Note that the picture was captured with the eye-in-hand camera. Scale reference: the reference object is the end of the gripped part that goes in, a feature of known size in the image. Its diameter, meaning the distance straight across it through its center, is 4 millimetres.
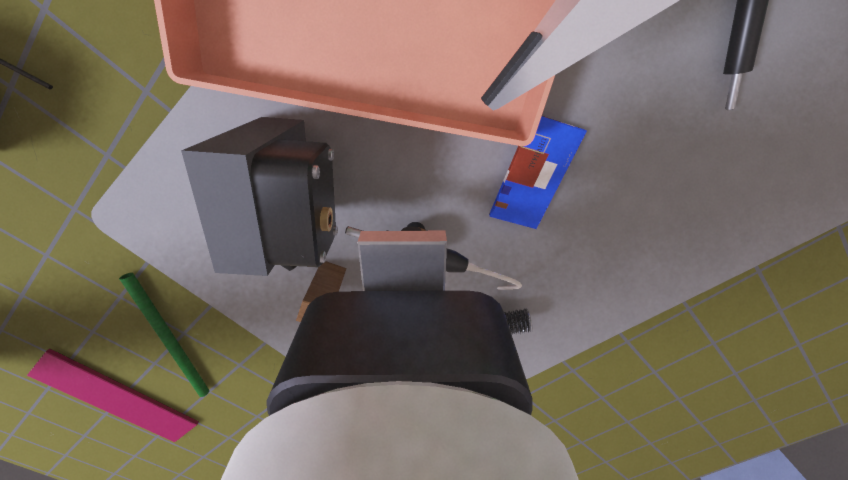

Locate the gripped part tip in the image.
[345, 229]
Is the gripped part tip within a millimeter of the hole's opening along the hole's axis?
No
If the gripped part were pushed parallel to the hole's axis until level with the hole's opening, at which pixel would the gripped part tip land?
[332, 229]
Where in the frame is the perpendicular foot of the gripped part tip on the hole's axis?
[343, 220]
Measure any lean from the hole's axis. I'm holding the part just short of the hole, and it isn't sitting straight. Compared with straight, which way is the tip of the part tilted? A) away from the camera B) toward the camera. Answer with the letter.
B
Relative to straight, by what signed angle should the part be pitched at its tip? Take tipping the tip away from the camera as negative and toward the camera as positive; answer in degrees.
-5.8°
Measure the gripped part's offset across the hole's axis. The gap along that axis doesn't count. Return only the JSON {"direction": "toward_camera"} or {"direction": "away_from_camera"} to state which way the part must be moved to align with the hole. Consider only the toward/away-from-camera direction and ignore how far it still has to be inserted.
{"direction": "toward_camera"}
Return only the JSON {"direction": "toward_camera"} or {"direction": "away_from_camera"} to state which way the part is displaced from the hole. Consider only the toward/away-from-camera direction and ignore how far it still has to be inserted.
{"direction": "away_from_camera"}
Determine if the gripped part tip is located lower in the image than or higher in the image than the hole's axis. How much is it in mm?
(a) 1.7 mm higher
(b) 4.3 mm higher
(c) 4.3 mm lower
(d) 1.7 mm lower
c
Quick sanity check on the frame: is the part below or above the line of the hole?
Below
